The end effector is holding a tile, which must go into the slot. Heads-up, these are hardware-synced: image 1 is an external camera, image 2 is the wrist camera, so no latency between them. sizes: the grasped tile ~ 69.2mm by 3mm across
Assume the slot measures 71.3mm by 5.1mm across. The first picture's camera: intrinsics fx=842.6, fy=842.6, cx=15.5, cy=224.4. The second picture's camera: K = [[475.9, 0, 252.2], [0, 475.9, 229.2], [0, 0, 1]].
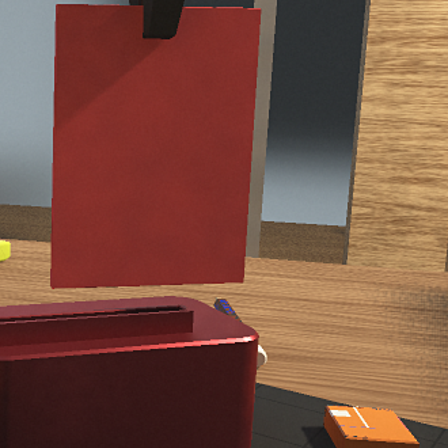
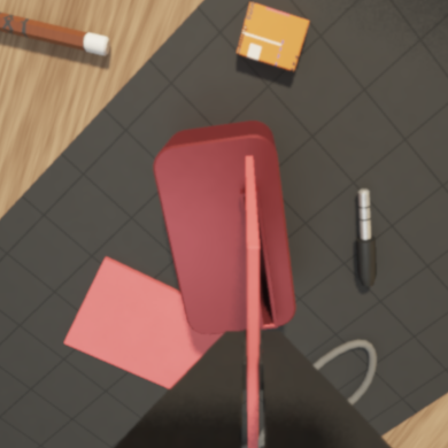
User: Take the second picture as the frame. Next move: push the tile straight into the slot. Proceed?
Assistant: Not yet. Roll the tile 8 degrees counterclockwise, as seen from its back end. Move the tile 5 mm right and 22 mm away from the camera. Then slide it straight in.

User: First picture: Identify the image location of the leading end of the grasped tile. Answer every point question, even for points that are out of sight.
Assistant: (148, 284)

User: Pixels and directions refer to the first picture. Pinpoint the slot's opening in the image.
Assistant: (88, 313)

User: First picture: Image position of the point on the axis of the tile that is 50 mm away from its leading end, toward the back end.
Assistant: (154, 141)

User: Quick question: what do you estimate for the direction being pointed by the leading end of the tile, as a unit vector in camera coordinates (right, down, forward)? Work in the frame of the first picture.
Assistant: [-0.01, 0.98, 0.19]

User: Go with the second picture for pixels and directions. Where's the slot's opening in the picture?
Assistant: (259, 264)

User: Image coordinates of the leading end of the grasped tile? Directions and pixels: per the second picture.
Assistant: (249, 229)

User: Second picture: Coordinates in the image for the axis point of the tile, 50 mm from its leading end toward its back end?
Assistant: (250, 282)

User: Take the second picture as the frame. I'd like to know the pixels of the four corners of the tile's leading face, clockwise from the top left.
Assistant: (245, 155), (252, 155), (252, 294), (246, 294)

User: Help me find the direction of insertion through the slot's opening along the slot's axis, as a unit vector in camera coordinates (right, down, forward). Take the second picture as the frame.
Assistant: [0.00, -0.37, 0.93]

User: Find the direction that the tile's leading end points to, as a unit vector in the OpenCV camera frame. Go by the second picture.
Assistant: [-0.02, -0.39, 0.92]

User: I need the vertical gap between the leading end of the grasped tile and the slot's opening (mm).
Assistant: 9 mm

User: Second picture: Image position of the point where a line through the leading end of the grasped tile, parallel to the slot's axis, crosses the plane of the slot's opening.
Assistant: (249, 222)

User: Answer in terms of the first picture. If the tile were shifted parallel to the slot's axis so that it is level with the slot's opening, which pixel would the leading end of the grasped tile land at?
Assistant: (147, 308)
